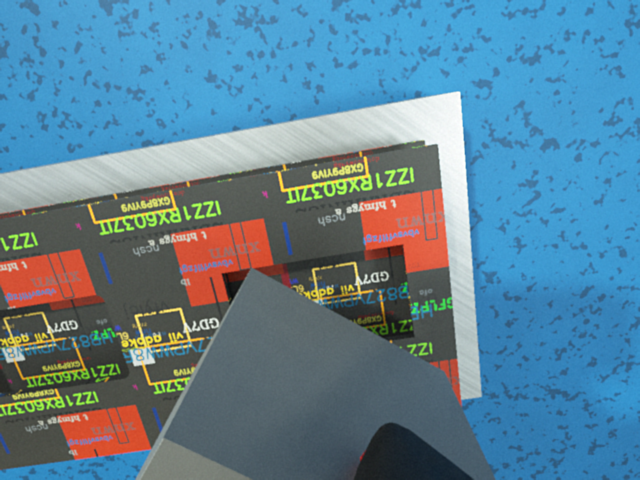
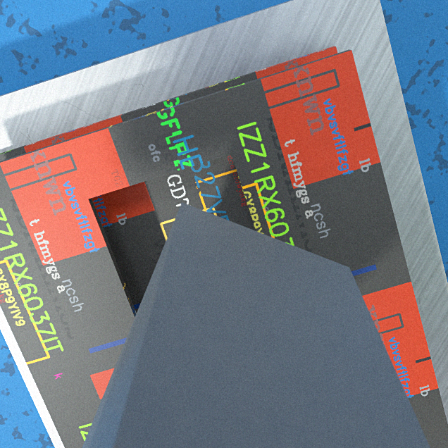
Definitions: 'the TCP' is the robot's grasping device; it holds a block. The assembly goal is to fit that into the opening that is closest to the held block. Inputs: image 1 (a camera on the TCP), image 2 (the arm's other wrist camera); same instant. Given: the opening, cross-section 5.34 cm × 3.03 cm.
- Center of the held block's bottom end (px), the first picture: [320, 367]
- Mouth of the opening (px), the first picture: [320, 305]
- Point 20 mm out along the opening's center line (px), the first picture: [319, 340]
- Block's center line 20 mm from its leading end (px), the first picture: [319, 426]
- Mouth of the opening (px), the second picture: [200, 293]
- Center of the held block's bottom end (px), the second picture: [205, 369]
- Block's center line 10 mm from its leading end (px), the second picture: [202, 409]
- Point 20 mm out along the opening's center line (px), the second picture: [198, 343]
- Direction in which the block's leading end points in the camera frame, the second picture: [0.02, -0.27, 0.96]
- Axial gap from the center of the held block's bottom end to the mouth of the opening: 0.0293 m
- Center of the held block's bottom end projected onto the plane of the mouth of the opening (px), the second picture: [207, 290]
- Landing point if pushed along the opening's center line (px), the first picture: [321, 310]

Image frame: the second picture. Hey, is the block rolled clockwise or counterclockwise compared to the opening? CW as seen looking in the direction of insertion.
Clockwise

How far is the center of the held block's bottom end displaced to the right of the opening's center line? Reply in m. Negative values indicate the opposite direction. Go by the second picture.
0.0015

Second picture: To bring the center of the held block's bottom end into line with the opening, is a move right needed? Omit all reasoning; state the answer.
No

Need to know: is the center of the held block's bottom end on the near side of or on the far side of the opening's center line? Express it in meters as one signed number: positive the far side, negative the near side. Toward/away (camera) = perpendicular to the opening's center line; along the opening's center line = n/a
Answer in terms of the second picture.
-0.0006

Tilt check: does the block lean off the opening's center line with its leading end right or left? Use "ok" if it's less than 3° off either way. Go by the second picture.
ok

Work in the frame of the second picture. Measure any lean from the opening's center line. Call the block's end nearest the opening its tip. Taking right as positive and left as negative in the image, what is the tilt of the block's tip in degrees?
2°

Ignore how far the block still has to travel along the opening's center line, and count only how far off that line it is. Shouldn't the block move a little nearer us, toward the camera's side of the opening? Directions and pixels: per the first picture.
Yes
